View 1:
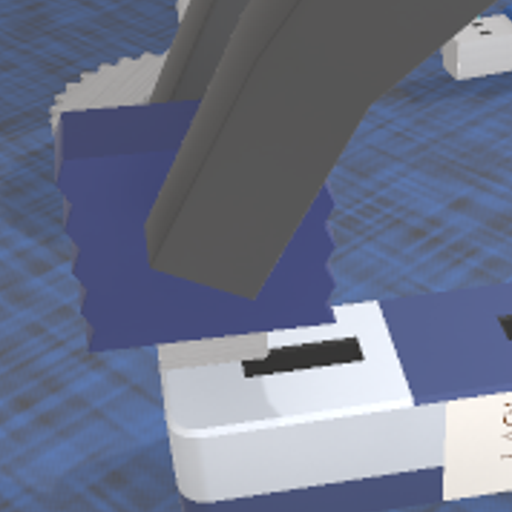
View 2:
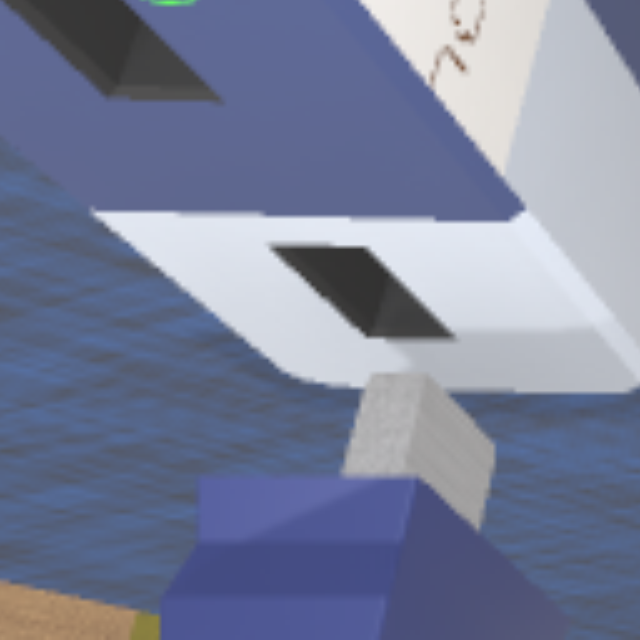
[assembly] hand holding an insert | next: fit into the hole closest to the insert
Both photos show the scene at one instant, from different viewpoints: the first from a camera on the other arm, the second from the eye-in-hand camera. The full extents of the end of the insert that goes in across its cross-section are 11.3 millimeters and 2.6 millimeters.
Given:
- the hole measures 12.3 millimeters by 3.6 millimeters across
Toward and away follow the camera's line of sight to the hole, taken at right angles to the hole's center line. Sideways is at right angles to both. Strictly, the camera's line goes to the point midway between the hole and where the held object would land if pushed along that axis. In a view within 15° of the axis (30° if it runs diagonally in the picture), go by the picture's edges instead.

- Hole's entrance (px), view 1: (302, 356)
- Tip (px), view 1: (213, 356)
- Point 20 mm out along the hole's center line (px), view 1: (291, 197)
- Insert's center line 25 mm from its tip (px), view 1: (193, 148)
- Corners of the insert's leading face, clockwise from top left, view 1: (161, 355), (262, 343), (266, 358), (163, 370)
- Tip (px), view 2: (436, 410)
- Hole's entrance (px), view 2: (366, 294)
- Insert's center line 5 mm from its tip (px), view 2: (408, 523)
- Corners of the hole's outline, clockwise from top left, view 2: (276, 246), (361, 249), (449, 338), (372, 336)
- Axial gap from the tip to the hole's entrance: 0.0024 m
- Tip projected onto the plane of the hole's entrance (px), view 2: (449, 358)
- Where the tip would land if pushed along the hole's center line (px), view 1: (216, 373)

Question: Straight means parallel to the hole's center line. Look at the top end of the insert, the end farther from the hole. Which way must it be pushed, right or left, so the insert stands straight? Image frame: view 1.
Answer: Left

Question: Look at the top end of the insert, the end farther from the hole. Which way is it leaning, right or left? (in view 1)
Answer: Right

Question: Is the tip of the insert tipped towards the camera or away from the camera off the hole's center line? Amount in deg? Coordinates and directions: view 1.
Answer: Away, 1°

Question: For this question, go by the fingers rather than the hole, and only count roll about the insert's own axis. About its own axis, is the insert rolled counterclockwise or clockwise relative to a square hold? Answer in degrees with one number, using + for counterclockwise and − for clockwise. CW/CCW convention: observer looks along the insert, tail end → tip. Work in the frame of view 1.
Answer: 0

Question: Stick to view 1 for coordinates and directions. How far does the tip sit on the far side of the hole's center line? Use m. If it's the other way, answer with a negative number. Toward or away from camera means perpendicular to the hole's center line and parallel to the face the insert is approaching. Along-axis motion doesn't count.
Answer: -0.0015

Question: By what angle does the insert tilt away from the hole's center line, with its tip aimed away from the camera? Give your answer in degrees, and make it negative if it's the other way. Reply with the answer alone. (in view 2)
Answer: 2

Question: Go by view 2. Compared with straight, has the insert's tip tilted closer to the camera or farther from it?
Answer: Farther from the camera.
